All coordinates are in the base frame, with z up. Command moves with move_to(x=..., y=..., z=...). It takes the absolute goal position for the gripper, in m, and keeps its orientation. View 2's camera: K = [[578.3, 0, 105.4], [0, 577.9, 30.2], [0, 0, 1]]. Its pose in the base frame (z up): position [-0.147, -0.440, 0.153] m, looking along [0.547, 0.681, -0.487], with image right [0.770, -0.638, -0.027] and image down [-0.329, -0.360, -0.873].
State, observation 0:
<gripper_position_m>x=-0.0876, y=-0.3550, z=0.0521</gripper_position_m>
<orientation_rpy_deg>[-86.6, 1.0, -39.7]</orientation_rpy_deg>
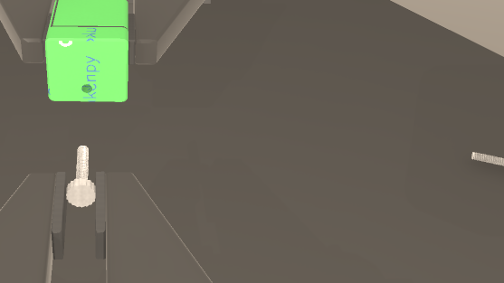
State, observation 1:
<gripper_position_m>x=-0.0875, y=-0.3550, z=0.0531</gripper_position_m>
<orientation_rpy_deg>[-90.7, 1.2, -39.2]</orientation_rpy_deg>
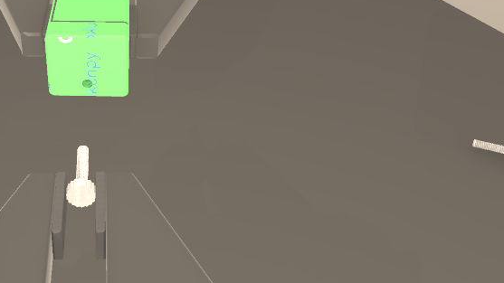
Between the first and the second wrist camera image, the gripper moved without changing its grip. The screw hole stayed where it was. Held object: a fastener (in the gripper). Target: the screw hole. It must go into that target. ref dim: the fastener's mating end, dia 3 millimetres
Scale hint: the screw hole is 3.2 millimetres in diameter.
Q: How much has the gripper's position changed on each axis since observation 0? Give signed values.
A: x=0.0001, y=0.0000, z=0.0010

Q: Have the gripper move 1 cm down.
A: move_to(x=-0.0875, y=-0.3550, z=0.0431)
